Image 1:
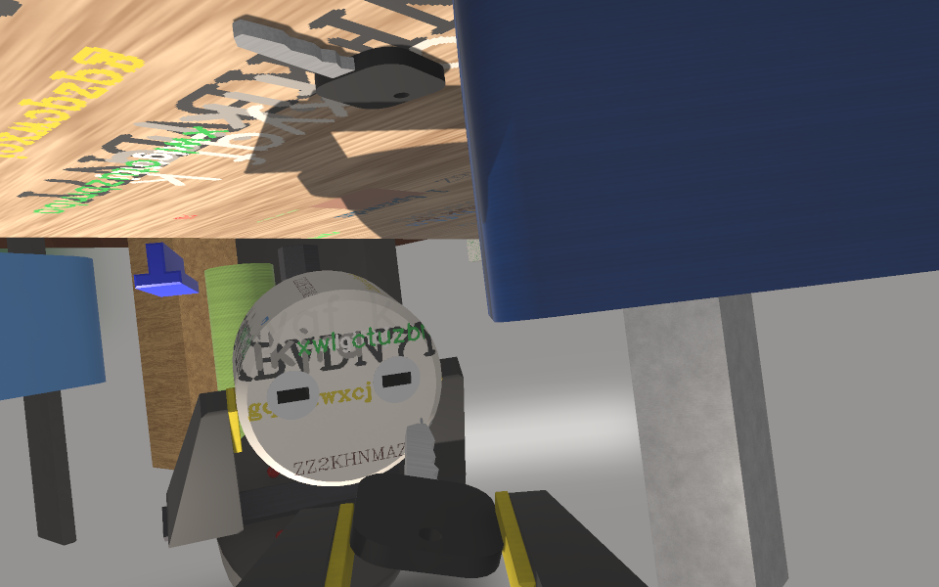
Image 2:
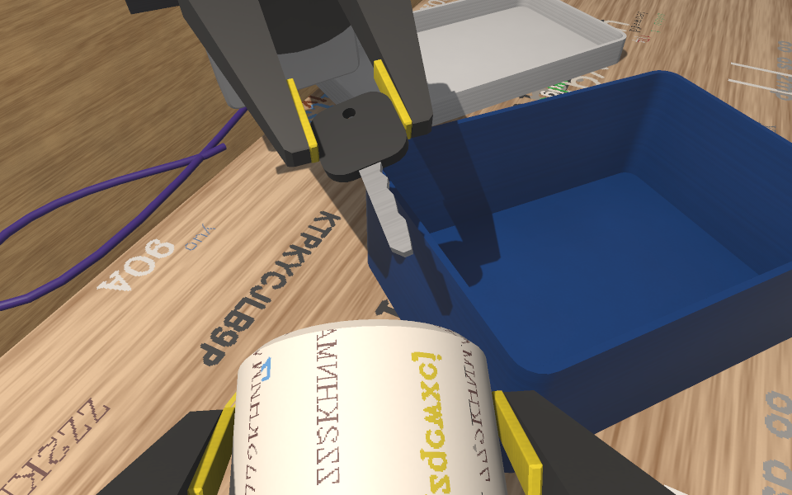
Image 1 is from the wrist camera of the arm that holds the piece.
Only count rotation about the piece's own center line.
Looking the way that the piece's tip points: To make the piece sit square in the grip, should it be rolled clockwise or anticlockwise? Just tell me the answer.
anticlockwise
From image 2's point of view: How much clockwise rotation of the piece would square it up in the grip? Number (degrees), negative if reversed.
13.3
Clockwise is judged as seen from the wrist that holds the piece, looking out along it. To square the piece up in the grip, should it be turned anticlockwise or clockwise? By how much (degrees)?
anticlockwise, 13.3°
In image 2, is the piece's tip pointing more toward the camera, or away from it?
toward
